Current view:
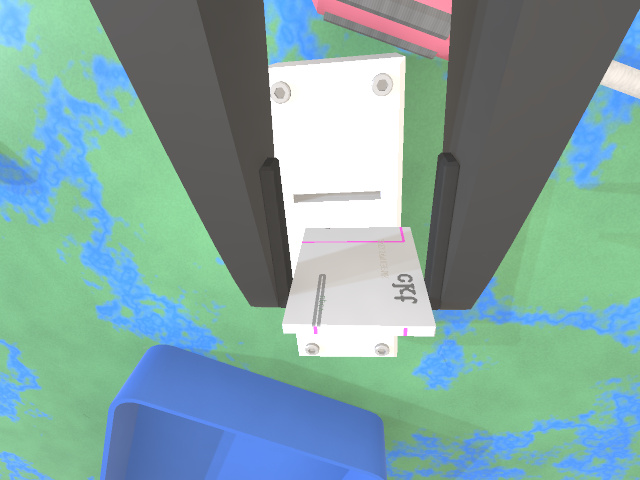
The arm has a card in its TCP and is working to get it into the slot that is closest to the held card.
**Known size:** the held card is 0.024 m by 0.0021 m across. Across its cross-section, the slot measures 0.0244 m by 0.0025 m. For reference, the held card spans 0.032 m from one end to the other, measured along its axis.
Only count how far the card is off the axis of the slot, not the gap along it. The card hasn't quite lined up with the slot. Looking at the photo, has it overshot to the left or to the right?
It has overshot to the right.
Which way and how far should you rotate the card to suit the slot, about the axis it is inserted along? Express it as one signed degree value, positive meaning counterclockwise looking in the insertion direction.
+1.6°
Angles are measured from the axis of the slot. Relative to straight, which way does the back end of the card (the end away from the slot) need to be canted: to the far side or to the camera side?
Camera side
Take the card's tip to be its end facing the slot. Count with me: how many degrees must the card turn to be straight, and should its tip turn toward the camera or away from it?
2.0 degrees, away from the camera.
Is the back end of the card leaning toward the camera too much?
No
